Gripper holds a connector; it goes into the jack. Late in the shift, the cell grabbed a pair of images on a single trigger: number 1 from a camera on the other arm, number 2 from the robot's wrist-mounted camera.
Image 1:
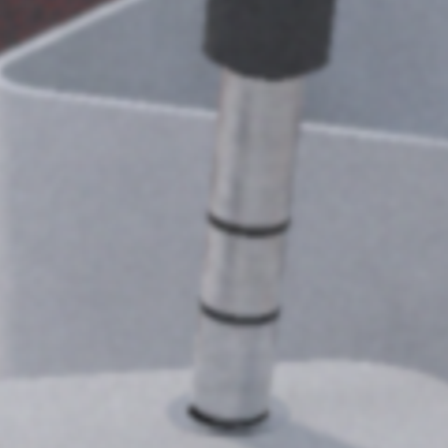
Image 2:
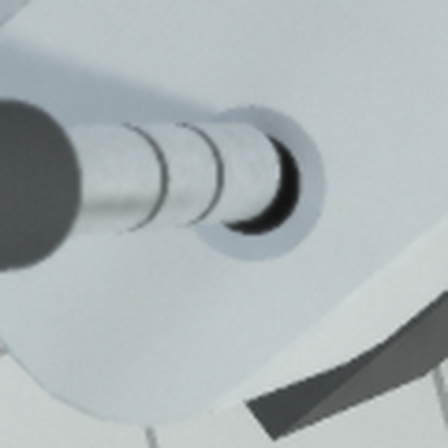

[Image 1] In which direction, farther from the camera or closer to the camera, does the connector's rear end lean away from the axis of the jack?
closer
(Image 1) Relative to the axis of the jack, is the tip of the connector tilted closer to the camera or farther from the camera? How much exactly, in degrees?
4° farther
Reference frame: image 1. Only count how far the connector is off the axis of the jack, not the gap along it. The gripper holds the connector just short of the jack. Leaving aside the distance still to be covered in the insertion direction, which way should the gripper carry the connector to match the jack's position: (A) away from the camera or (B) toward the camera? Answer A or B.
A
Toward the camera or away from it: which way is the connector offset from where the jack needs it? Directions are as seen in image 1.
Toward
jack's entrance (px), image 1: (228, 412)
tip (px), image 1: (229, 410)
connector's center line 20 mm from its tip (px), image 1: (253, 179)
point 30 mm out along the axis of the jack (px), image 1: (232, 49)
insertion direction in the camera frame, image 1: [0.01, 0.92, 0.38]
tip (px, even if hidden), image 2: (241, 171)
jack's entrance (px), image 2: (251, 183)
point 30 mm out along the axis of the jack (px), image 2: (71, 215)
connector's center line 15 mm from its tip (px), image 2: (132, 177)
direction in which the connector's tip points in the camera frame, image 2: [0.36, 0.01, 0.93]
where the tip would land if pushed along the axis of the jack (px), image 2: (244, 170)
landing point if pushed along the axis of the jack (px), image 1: (229, 417)
